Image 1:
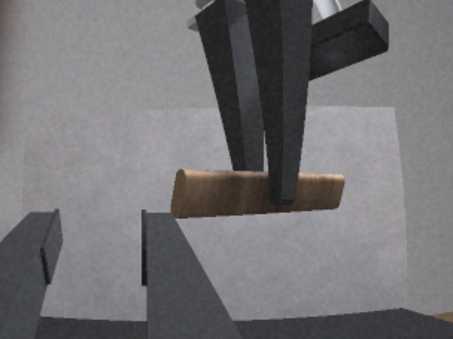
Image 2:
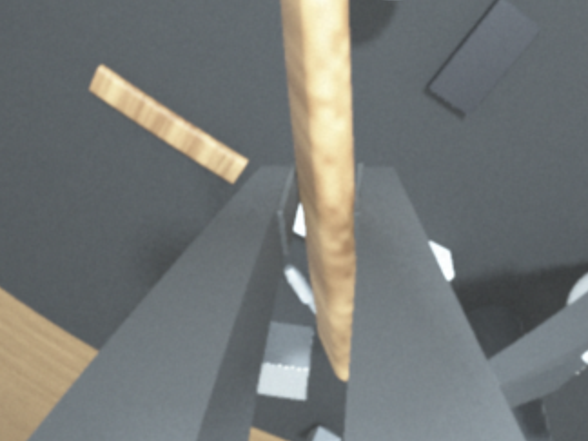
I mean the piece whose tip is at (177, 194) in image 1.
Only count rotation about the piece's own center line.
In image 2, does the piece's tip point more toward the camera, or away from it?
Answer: away

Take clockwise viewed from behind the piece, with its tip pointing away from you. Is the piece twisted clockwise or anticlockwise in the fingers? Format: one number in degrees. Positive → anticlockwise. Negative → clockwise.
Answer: 23

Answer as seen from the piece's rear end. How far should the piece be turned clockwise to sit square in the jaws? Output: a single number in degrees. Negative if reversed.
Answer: 23
